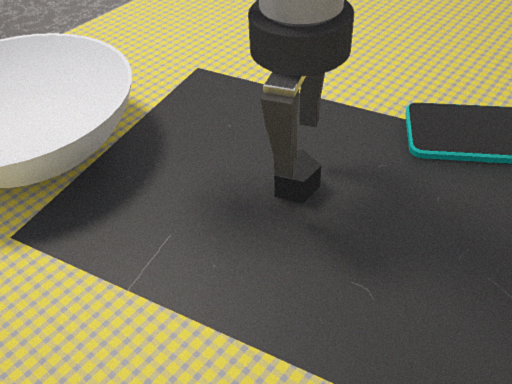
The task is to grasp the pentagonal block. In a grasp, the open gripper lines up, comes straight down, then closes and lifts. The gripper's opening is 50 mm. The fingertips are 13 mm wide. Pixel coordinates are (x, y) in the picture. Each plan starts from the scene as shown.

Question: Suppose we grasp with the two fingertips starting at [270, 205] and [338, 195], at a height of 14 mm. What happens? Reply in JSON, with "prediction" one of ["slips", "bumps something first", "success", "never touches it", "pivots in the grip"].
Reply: {"prediction": "never touches it"}

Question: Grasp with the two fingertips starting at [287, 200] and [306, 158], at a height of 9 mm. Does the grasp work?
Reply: Yes.

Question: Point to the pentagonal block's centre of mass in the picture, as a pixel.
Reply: [295, 176]

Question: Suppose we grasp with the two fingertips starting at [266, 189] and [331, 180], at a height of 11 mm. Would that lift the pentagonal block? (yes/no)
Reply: yes

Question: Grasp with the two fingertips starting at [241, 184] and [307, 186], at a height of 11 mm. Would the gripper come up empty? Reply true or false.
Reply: true

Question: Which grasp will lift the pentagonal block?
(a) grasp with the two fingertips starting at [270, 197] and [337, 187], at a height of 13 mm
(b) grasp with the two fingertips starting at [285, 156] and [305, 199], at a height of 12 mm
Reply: (b)

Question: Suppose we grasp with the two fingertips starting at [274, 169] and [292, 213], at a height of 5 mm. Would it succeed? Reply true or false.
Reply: true

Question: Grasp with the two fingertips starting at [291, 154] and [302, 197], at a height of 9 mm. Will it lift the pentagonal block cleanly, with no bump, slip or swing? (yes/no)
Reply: yes

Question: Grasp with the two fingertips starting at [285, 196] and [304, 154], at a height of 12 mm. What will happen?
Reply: It's held firmly, and lifts cleanly.
